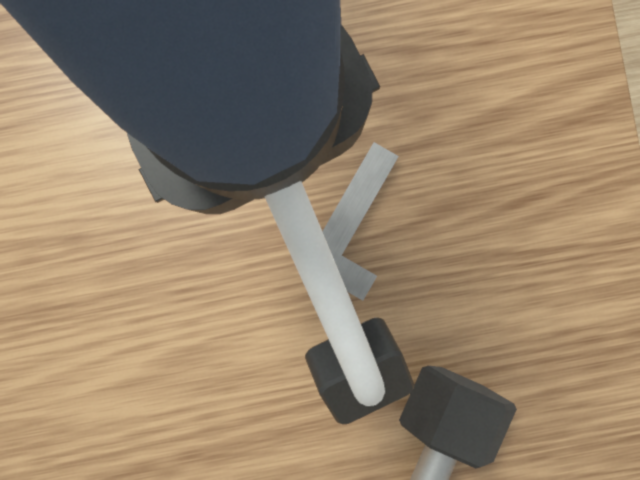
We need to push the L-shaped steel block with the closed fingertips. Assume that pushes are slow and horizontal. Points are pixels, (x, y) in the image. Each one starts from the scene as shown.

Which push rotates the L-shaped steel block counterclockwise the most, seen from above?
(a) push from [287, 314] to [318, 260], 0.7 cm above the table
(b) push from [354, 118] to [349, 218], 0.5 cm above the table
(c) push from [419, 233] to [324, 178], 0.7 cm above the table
(c)
